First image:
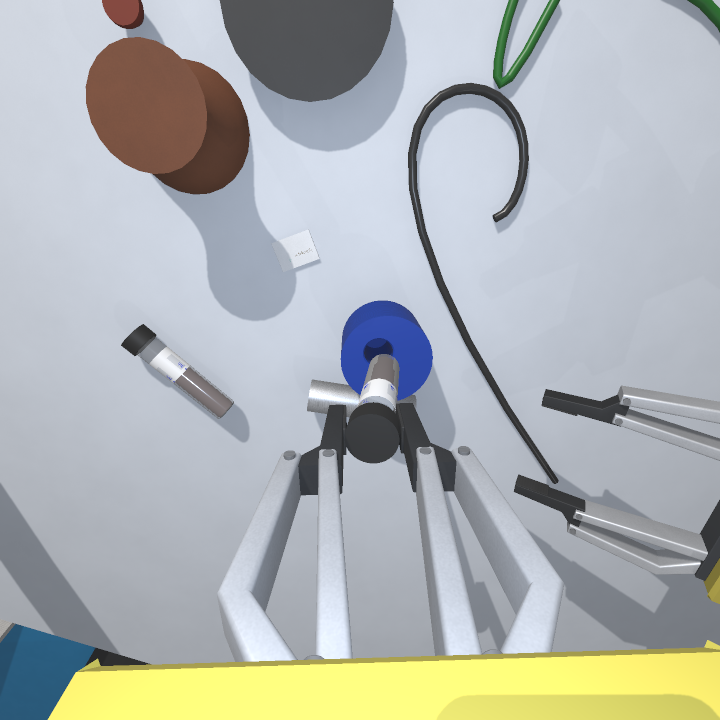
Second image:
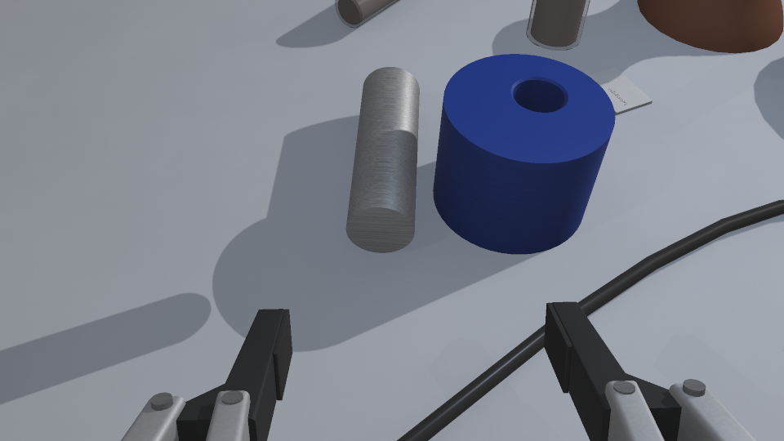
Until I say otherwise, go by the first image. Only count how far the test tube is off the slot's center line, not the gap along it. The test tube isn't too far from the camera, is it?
Yes, it is.

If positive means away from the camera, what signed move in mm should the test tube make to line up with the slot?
-1 mm

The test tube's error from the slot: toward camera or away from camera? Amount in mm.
Away from camera, 1 mm.

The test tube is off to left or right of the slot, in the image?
Right

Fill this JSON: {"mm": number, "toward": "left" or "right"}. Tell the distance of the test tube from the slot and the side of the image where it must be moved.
{"mm": 2, "toward": "left"}

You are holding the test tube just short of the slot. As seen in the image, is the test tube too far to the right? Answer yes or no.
Yes

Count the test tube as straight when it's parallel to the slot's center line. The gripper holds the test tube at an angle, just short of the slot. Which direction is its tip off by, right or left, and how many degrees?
Right, 7 degrees

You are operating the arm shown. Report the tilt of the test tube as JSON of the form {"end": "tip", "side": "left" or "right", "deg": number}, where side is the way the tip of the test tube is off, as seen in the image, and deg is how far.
{"end": "tip", "side": "right", "deg": 7}

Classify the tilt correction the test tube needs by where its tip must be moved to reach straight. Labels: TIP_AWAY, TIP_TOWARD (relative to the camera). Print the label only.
TIP_TOWARD

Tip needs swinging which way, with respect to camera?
Toward the camera.

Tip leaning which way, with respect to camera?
Away from the camera.
